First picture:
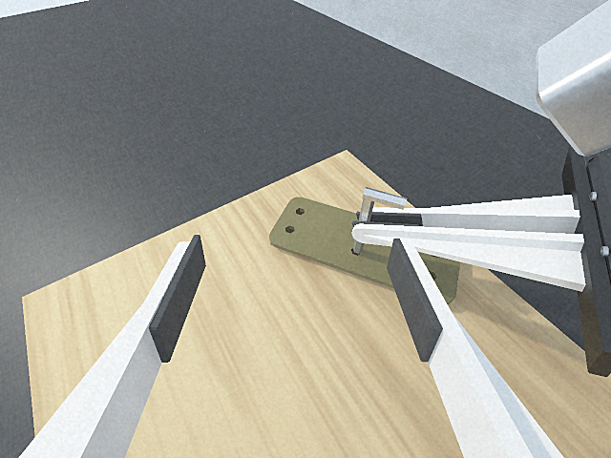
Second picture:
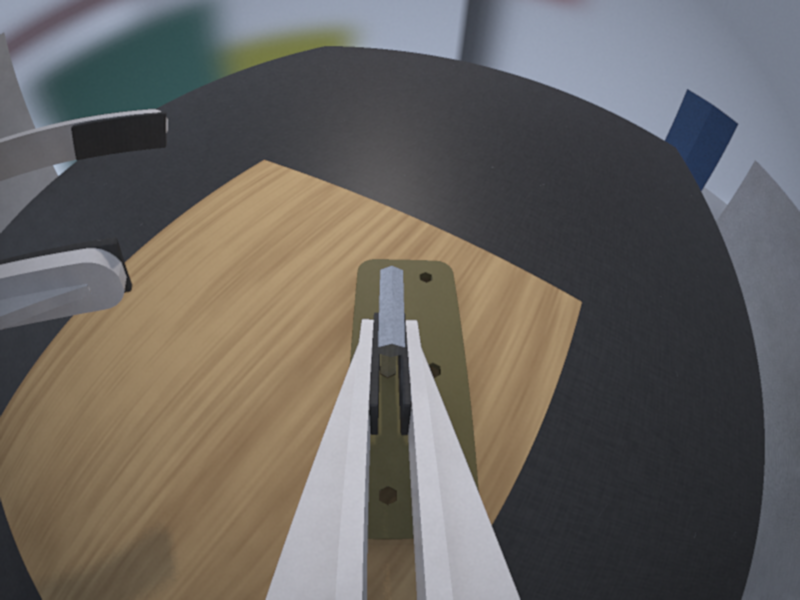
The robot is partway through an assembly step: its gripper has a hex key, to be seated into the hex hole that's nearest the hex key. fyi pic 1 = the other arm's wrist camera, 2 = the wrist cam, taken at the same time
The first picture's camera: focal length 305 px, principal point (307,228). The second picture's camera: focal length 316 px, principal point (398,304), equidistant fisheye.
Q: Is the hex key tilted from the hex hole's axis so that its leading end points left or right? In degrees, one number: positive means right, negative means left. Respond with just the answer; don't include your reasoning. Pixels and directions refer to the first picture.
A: 0
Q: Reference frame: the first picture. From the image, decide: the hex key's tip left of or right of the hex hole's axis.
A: right
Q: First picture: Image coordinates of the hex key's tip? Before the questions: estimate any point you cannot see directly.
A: (357,249)
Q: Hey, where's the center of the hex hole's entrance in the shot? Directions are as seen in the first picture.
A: (356,251)
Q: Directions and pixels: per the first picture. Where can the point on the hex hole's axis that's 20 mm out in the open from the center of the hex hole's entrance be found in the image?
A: (359,235)
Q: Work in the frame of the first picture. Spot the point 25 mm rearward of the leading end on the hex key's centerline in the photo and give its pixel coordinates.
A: (362,229)
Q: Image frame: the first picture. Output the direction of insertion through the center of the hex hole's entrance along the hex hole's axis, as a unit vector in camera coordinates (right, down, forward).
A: [0.01, 0.61, 0.79]
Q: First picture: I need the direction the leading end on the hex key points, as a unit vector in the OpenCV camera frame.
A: [0.01, 0.61, 0.79]
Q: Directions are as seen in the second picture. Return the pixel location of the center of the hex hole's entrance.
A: (387,370)
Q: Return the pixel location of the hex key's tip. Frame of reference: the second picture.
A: (387,369)
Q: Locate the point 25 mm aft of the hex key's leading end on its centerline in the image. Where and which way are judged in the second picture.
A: (388,342)
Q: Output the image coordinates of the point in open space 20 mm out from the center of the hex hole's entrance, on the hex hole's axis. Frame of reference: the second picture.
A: (388,349)
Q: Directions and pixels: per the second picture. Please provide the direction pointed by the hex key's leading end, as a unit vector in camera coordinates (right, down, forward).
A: [-0.05, 0.58, 0.81]
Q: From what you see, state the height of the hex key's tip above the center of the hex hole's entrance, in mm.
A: 2.3 mm
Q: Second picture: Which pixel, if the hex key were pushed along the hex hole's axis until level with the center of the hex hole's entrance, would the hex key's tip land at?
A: (387,372)
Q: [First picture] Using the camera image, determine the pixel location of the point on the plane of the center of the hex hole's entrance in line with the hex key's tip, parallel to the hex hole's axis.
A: (357,251)
